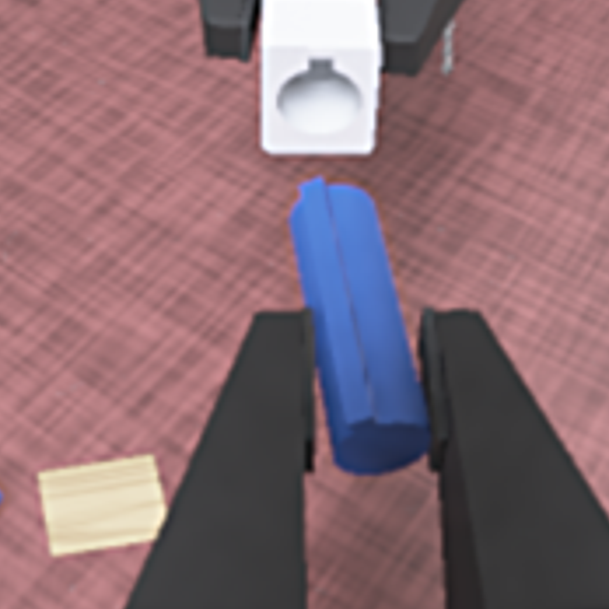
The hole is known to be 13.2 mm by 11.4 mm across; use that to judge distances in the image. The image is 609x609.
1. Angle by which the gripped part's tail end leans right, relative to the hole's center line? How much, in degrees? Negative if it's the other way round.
8

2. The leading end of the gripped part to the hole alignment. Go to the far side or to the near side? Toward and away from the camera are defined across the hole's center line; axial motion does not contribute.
Near side

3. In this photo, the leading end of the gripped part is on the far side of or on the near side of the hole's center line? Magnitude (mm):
5 mm to the far side

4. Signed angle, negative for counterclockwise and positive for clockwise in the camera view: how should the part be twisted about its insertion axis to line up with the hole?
24°

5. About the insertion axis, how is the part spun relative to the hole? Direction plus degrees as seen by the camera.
CCW 24°

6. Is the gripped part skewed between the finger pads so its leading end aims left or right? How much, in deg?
7 degrees left

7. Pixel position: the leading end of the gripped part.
[332, 216]

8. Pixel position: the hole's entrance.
[319, 101]

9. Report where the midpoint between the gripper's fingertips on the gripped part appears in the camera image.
[365, 326]

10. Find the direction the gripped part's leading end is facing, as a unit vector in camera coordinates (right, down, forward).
[-0.13, -0.67, 0.73]

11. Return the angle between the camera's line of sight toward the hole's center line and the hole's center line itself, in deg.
41

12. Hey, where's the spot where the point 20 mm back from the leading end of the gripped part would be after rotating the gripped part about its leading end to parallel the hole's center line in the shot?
[336, 344]

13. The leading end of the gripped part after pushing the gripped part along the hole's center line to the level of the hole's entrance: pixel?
[329, 131]

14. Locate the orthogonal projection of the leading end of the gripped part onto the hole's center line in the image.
[321, 186]
